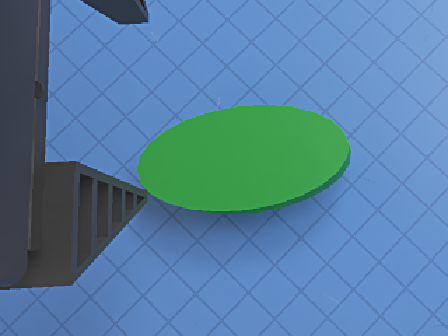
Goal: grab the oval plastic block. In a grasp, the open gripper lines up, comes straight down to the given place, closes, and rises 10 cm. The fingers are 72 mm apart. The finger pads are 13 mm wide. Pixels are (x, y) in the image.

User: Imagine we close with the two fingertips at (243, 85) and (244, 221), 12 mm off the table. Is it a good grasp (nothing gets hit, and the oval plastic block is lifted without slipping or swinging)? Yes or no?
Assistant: Yes
